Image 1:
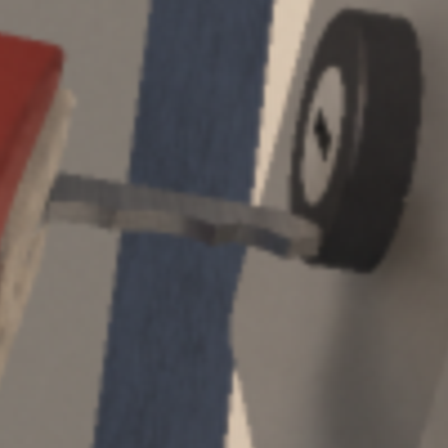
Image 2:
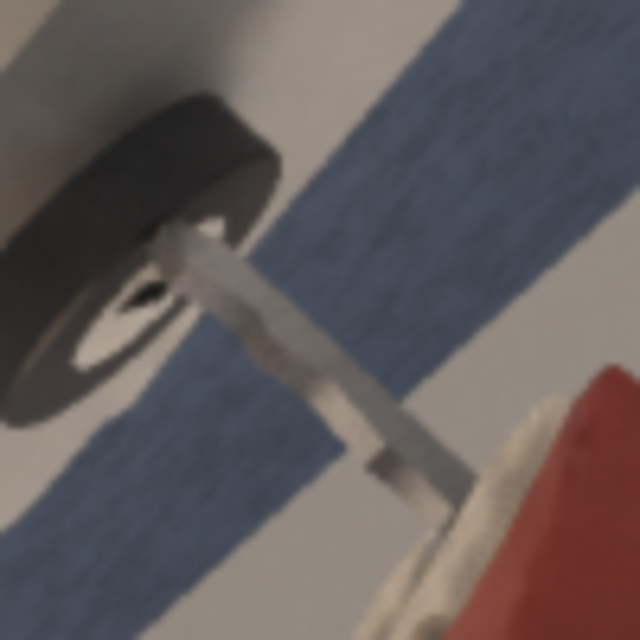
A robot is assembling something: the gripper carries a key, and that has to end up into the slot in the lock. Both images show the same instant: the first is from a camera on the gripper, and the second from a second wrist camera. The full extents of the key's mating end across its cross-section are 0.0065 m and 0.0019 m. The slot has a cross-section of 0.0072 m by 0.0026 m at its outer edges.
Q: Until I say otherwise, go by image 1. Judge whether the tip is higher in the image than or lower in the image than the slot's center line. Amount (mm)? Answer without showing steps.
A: 9 mm lower

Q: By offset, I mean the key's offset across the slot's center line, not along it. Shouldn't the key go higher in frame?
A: Yes

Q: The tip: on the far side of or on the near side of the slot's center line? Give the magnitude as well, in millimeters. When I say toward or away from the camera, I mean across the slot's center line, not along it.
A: 5 mm to the near side

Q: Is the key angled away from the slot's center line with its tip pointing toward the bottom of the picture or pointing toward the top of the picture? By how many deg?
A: 1 degree down

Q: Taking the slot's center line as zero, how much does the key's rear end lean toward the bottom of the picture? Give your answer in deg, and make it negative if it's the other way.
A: -1

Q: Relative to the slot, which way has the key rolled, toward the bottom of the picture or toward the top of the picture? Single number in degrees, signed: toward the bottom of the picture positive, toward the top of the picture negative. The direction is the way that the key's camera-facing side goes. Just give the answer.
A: -3

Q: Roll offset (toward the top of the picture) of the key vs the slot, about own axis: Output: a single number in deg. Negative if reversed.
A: 3
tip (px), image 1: (317, 240)
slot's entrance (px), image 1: (322, 134)
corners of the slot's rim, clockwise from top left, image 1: (320, 104), (332, 139), (325, 165), (313, 130)
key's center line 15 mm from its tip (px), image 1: (149, 213)
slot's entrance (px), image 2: (149, 293)
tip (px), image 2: (161, 233)
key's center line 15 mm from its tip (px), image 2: (350, 408)
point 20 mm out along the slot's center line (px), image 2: (389, 511)
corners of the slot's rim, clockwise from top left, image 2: (138, 285), (185, 271), (160, 301), (112, 316)
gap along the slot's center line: 0 mm
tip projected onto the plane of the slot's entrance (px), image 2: (159, 231)
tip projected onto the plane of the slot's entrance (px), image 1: (319, 241)
